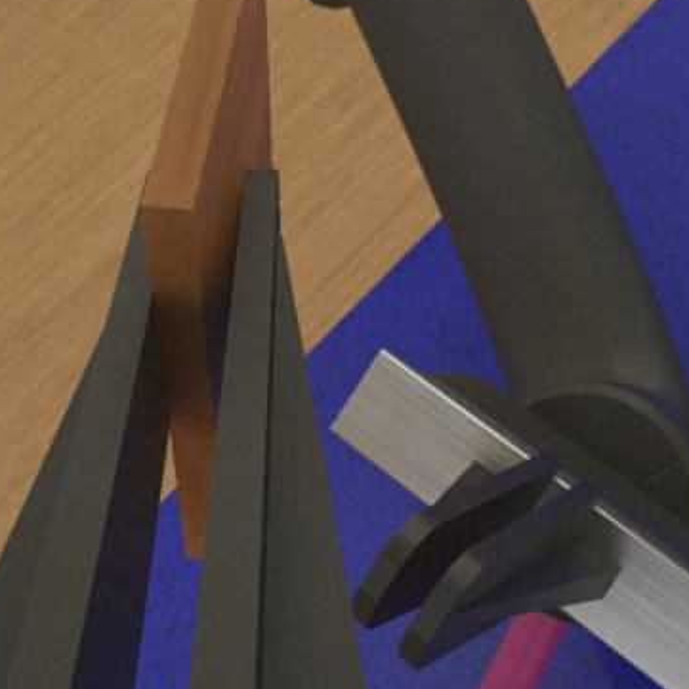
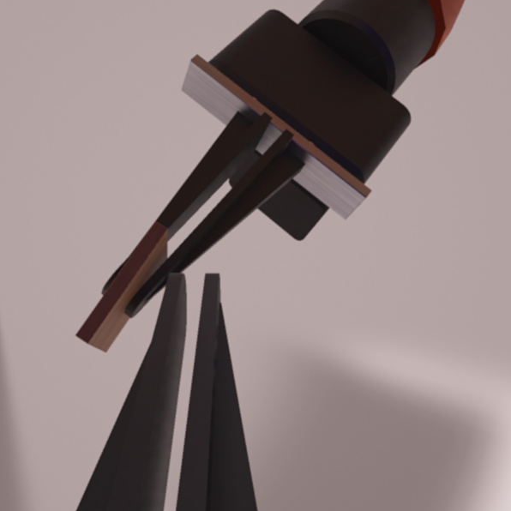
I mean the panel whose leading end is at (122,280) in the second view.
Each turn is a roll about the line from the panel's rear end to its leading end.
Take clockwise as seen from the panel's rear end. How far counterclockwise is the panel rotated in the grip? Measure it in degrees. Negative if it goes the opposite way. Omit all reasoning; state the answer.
-6

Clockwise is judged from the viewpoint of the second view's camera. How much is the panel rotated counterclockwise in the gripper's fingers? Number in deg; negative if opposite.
6

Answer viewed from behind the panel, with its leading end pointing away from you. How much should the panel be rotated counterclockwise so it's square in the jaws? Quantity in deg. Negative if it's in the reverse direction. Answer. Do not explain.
6

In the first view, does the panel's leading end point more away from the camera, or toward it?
away
